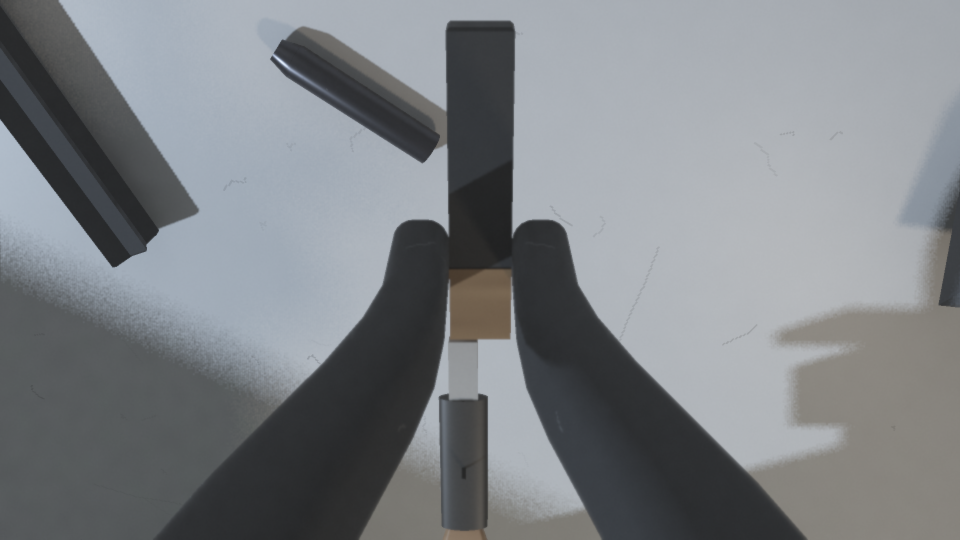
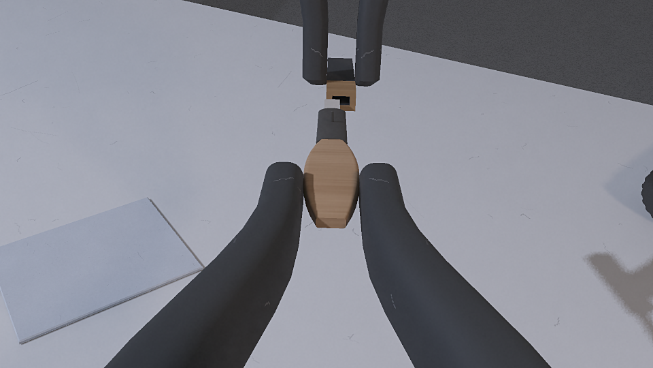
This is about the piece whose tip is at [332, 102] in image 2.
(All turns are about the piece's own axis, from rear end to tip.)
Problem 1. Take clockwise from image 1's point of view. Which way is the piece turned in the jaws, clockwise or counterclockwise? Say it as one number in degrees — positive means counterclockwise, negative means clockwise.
1.1
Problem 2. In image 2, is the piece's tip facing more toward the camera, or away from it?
Away
